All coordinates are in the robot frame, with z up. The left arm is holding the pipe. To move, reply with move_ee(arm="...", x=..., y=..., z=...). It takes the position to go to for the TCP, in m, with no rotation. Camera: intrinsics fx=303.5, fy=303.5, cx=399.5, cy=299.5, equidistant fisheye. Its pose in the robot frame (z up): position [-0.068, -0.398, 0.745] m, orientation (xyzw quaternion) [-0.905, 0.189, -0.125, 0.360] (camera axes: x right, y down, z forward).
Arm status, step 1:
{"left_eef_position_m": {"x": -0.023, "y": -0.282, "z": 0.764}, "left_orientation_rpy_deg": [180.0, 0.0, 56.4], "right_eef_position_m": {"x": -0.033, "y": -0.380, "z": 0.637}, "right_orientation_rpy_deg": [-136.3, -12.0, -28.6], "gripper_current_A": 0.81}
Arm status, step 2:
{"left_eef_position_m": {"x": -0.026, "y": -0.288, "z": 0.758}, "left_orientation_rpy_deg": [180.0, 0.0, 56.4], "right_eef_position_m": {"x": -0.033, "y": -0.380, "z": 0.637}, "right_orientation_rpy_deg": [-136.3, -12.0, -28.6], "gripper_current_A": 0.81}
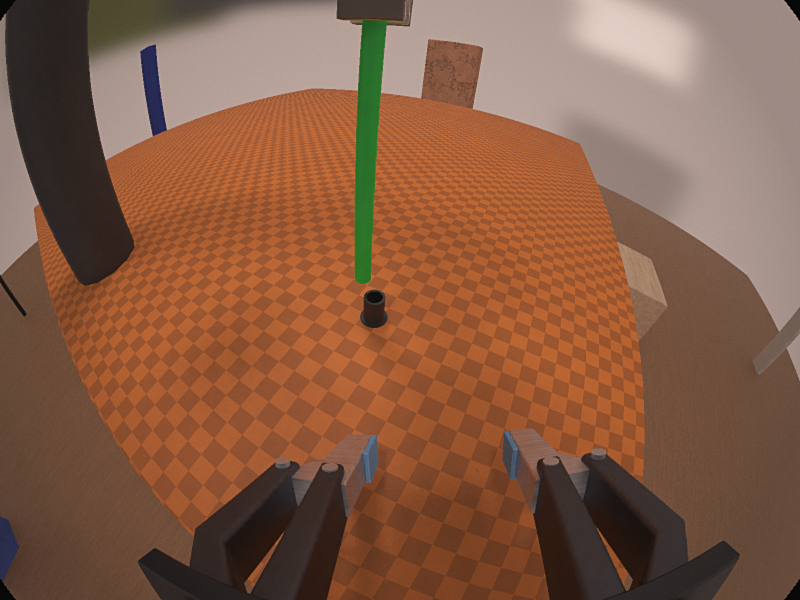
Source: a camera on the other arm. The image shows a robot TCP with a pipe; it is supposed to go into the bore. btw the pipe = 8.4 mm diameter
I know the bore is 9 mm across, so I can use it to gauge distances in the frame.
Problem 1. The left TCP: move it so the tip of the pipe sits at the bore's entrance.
move_ee(arm="left", x=-0.021, y=-0.292, z=0.747)

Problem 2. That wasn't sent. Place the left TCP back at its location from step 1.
move_ee(arm="left", x=-0.023, y=-0.282, z=0.764)

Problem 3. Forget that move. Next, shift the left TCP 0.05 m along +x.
move_ee(arm="left", x=0.024, y=-0.288, z=0.758)
